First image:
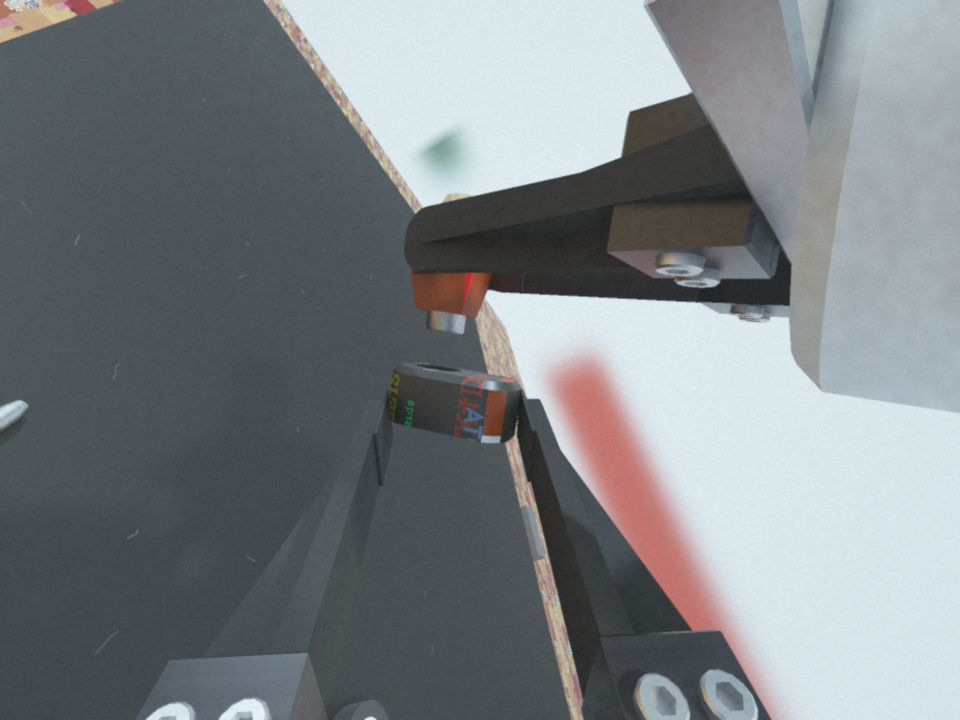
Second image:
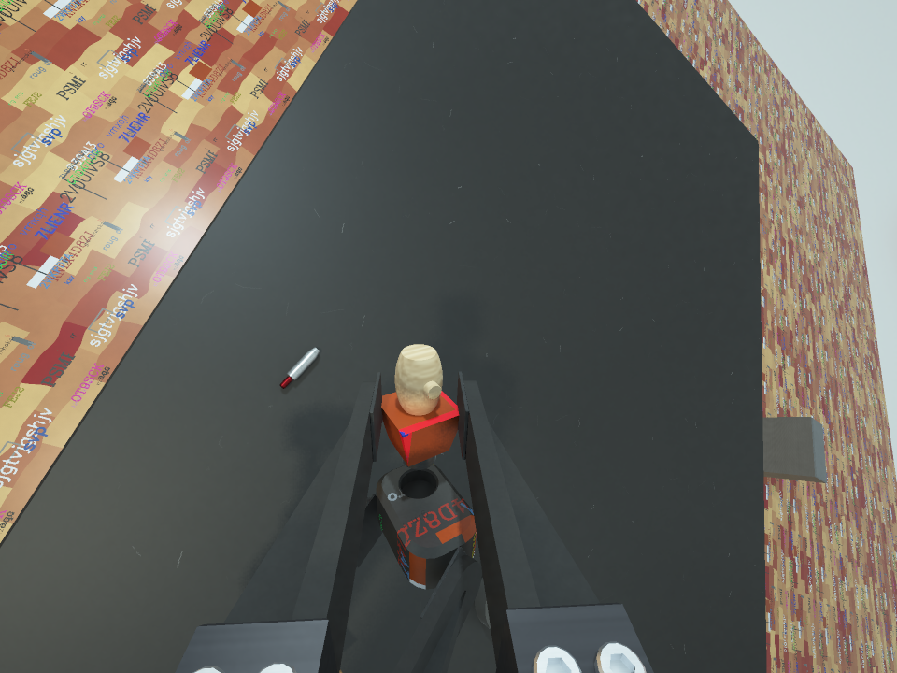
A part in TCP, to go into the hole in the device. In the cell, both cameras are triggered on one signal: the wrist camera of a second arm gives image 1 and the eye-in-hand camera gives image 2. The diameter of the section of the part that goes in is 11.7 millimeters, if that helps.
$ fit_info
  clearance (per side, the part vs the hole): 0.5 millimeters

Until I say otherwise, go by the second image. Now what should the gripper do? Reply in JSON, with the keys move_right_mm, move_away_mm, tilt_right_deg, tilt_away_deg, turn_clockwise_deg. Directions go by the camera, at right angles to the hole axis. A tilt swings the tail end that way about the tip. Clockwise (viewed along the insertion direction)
{"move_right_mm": 0.0, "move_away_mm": 0.0, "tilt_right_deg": 0, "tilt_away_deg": 0, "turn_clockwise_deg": 0}
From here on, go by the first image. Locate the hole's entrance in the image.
[439, 367]
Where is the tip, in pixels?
[444, 331]
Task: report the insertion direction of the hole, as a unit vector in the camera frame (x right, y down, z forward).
[-0.15, 0.99, 0.06]
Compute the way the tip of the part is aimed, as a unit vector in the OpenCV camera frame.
[-0.15, 0.99, 0.06]
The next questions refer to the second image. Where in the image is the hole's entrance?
[418, 482]
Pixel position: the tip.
[418, 457]
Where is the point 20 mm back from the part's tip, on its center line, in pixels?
[418, 408]
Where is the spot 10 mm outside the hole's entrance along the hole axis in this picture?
[418, 460]
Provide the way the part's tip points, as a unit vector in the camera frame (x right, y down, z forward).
[-0.04, 0.91, 0.42]
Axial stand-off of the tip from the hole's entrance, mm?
11.2 mm
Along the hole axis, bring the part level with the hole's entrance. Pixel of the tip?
[418, 482]
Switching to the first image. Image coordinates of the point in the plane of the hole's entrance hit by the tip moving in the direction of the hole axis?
[439, 367]
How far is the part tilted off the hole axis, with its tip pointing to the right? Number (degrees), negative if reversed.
0
